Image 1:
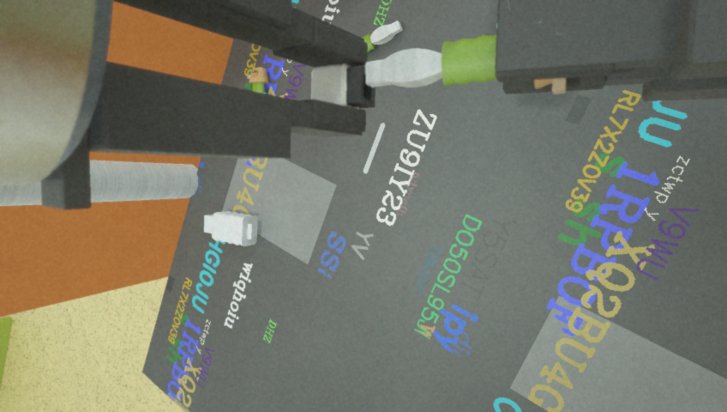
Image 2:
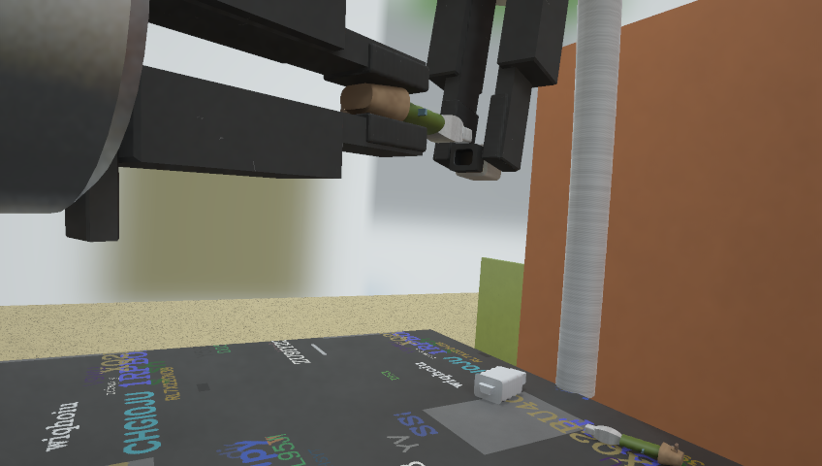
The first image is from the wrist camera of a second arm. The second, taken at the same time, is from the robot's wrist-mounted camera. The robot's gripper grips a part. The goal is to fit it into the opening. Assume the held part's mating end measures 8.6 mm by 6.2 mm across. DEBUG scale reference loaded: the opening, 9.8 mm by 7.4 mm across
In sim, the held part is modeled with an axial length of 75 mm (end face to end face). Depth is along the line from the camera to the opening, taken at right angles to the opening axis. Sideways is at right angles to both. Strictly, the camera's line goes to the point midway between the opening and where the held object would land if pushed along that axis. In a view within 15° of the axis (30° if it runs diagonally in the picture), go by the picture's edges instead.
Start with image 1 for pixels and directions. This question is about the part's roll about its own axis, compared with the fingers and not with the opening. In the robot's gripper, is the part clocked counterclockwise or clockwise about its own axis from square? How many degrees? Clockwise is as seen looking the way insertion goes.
0.2° clockwise
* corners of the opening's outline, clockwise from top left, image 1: (364, 72), (372, 76), (372, 100), (363, 98)
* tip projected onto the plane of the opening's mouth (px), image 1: (357, 76)
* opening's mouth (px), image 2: (463, 157)

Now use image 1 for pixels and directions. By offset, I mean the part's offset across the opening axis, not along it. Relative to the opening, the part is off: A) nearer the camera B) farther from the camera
A

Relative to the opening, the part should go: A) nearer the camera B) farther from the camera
B
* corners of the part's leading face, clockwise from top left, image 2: (456, 130), (472, 129), (471, 142), (456, 143)
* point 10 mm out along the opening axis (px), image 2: (451, 153)
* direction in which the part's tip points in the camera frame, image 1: [-0.89, -0.02, 0.45]
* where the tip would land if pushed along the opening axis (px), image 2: (469, 139)

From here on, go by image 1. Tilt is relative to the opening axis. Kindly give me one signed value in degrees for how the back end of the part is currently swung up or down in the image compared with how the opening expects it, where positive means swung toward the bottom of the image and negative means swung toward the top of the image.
-1.7°

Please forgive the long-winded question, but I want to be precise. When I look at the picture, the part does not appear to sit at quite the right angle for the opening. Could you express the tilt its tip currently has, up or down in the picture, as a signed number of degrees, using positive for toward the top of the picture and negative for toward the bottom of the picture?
-1.7°

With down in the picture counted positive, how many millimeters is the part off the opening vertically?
-4.6 mm

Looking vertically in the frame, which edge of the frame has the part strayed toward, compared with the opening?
The top edge
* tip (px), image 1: (369, 74)

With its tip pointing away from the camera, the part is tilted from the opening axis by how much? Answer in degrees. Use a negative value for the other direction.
-3.1
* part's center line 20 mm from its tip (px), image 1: (418, 67)
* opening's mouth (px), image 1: (368, 87)
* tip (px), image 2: (464, 136)
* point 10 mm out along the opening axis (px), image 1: (390, 85)
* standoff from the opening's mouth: 5.1 mm
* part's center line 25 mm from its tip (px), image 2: (435, 126)

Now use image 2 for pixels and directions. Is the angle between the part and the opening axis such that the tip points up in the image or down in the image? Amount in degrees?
1.7° up

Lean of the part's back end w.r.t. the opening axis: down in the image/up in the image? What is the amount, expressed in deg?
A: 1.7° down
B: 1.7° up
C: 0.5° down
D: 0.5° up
A
